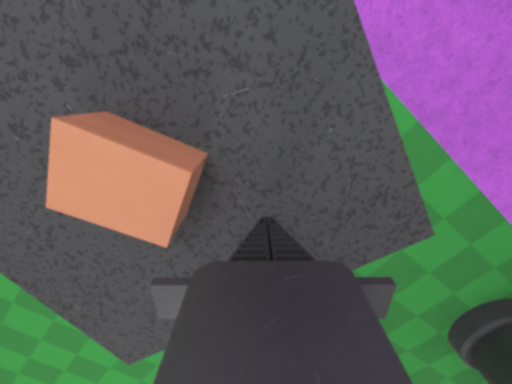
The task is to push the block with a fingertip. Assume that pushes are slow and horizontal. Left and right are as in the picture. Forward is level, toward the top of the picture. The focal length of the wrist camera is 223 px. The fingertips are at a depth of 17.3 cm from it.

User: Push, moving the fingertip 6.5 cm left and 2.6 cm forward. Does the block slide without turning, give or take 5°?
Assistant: Yes
